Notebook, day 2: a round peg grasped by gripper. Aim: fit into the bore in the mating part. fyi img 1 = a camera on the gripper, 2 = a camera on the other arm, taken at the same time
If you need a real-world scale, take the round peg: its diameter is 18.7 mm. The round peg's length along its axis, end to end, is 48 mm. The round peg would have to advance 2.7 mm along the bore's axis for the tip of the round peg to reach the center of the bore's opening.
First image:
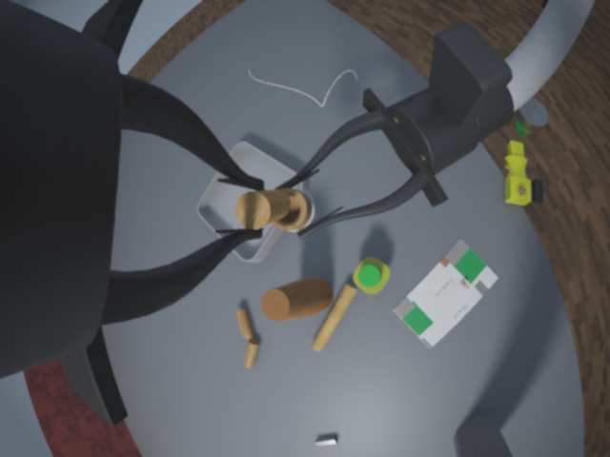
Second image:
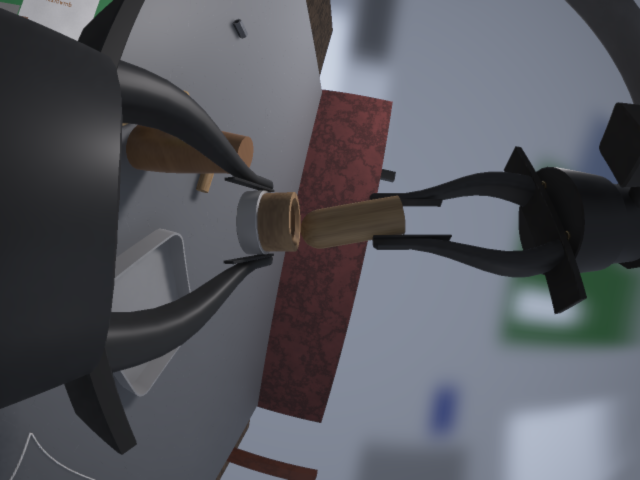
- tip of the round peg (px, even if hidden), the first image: [279, 203]
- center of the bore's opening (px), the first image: [286, 209]
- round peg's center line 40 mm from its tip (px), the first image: [258, 208]
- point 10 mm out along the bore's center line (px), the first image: [280, 208]
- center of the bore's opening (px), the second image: [295, 221]
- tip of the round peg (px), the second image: [301, 232]
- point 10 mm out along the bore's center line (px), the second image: [316, 221]
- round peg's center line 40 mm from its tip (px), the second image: [383, 217]
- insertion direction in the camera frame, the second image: [-1.00, 0.01, 0.10]
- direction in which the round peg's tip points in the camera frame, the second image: [-0.98, 0.17, 0.11]
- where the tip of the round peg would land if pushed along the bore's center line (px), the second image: [295, 232]
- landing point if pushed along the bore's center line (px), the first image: [281, 203]
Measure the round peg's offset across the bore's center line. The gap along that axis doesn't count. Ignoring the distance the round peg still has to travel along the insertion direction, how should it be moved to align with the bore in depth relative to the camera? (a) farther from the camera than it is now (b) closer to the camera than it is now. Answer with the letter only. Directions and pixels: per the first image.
b
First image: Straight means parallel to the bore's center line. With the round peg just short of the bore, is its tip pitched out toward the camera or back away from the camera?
Back away from the camera
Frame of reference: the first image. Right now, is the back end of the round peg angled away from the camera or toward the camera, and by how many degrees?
Toward the camera, 7 degrees
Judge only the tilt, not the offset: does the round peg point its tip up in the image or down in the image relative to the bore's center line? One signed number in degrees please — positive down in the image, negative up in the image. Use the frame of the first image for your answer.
-7
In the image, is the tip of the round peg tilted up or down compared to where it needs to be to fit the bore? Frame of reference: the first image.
up
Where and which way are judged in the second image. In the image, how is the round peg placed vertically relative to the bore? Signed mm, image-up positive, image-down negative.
-5.1 mm
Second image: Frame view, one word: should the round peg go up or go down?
up
